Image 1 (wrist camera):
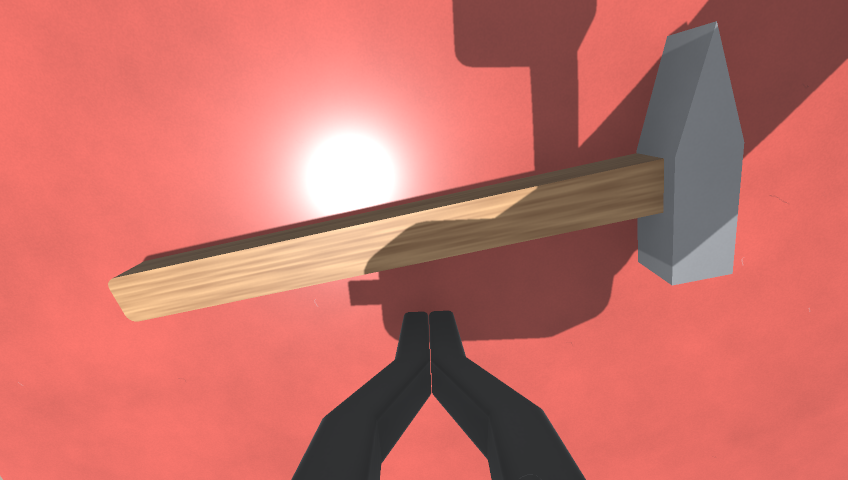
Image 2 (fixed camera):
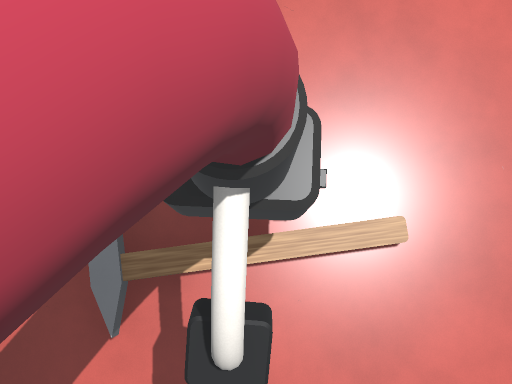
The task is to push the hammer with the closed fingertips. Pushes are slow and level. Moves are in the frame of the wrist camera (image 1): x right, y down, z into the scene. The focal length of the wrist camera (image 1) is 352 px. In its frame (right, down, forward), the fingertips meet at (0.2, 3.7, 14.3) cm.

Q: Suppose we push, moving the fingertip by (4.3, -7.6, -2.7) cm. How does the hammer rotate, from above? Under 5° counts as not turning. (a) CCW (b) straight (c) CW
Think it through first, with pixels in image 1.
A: The push goes from (429, 330) to (562, 121).
In image 1, it goes mostly up.
The center of mass is at (639, 192).
The push's line passes left of the center of mass.
Pushing up, left of the center of mass, turns it clockwise.
Answer: c
